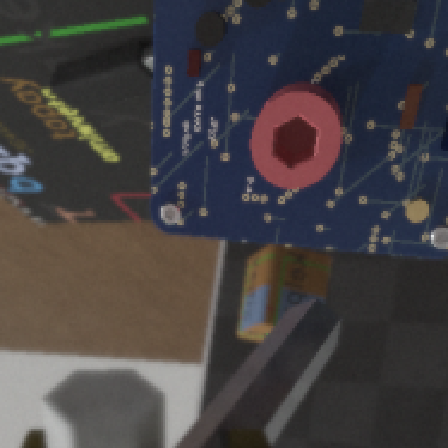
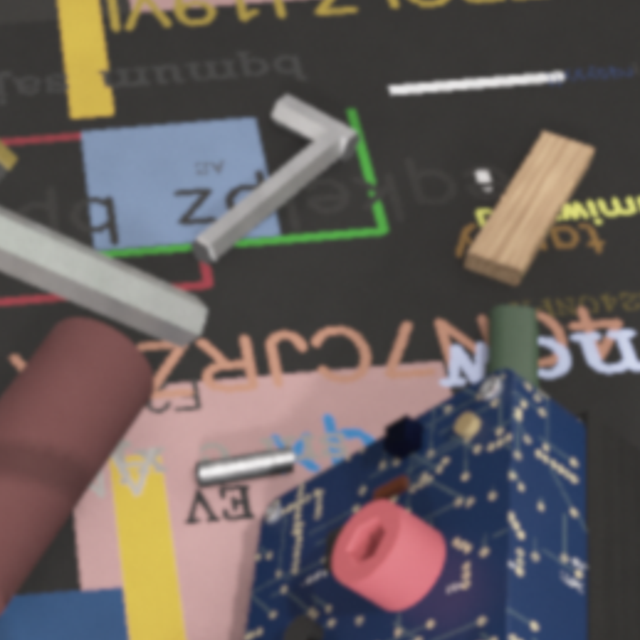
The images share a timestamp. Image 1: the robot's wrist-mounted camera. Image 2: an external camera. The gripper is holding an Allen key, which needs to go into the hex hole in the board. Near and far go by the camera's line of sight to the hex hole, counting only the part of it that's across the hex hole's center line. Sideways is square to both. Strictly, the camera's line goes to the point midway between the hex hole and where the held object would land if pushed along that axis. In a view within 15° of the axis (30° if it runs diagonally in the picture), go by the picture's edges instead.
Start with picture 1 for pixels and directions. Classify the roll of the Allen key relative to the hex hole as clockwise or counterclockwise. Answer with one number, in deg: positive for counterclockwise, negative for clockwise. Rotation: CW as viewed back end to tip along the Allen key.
1
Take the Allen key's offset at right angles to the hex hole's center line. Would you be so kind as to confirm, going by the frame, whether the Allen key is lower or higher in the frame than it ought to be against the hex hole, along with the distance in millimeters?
Lower, 14.3 mm
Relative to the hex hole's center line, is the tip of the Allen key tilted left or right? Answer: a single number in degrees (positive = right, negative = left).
15
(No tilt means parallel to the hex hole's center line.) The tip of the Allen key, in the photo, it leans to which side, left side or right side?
right
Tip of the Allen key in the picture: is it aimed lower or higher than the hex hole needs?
higher
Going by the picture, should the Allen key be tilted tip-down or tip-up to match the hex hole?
tip-down
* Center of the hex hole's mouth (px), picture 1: (295, 142)
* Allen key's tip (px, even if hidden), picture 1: (314, 325)
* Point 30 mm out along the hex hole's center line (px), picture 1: (284, 178)
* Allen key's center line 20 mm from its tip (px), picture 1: (269, 385)
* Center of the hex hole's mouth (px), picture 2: (365, 541)
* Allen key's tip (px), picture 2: (191, 323)
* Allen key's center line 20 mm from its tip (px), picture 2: (102, 284)
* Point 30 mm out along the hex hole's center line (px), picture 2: (251, 469)
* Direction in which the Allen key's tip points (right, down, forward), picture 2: [0.79, 0.22, 0.57]
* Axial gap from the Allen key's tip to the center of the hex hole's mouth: 58.0 mm
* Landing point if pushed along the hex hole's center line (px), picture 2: (422, 478)
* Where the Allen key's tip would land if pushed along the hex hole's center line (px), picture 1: (324, 215)
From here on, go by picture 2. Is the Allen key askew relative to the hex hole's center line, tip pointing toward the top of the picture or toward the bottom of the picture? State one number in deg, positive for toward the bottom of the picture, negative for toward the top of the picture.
-8
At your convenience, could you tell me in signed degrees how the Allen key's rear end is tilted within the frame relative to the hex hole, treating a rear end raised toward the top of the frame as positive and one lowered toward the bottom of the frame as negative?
-8°
